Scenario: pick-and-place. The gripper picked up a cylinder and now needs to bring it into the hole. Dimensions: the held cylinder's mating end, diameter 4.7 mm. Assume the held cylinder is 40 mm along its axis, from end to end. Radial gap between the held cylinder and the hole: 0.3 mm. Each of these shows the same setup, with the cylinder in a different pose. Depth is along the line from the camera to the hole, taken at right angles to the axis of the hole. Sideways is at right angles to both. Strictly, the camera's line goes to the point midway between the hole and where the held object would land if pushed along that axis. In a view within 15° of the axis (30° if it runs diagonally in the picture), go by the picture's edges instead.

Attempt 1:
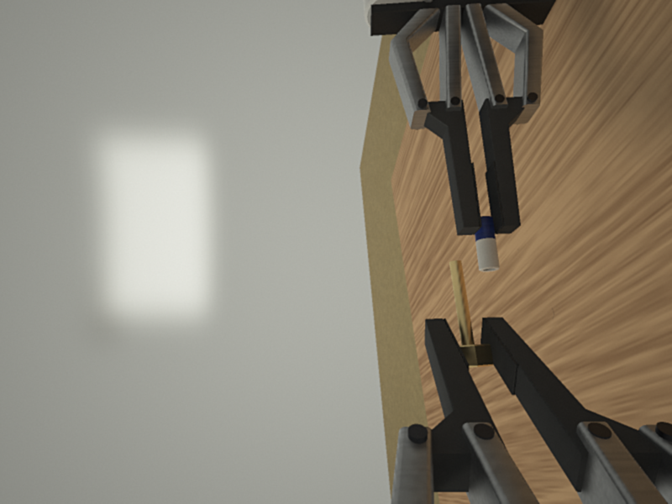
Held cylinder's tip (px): (455, 261)

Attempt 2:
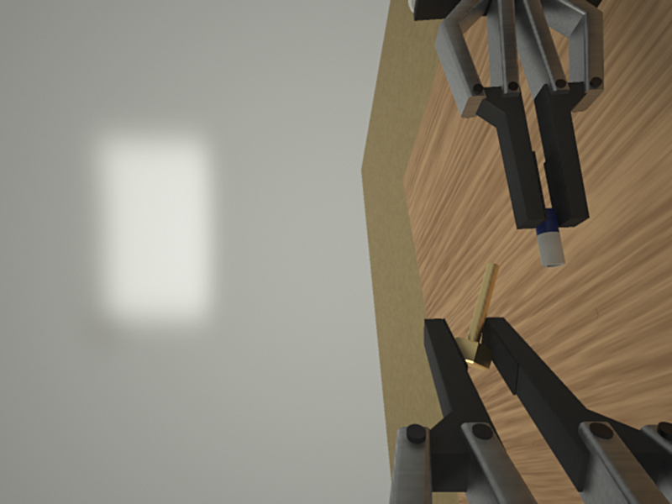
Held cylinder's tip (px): (493, 265)

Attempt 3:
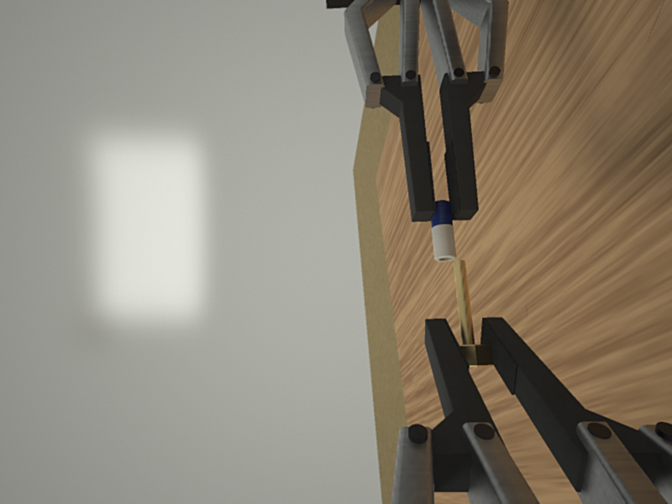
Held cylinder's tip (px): (459, 261)

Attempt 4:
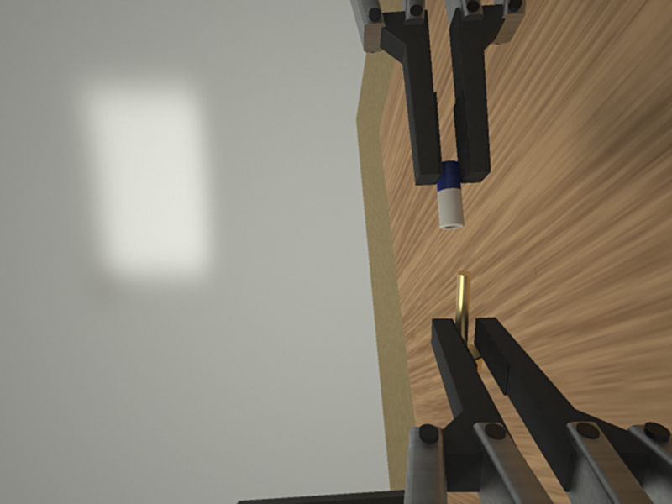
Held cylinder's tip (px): (464, 273)

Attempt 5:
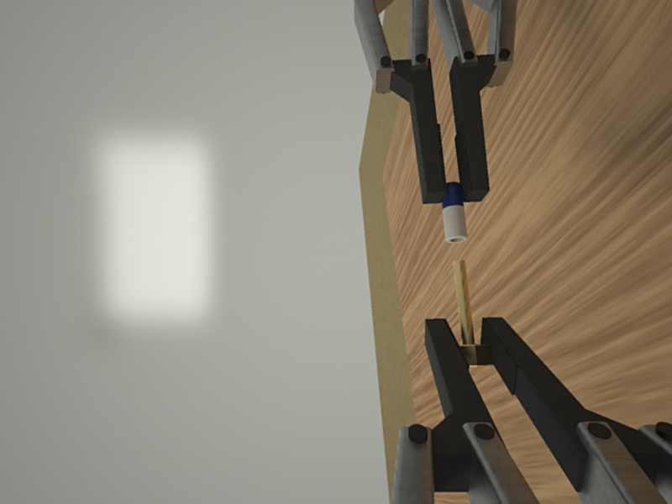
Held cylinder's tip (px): (459, 261)

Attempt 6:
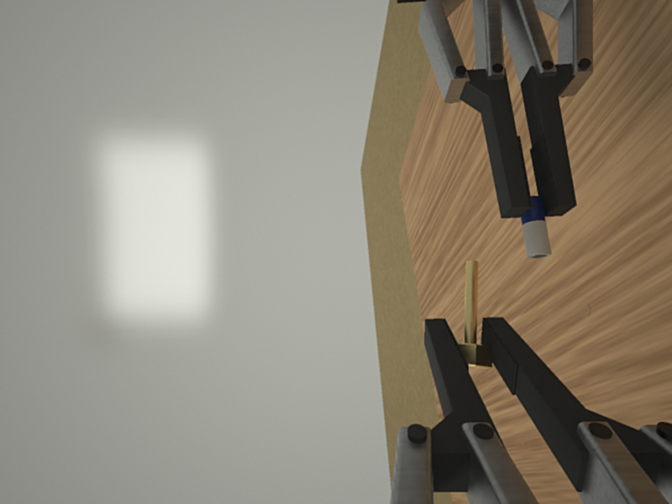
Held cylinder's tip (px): (472, 261)
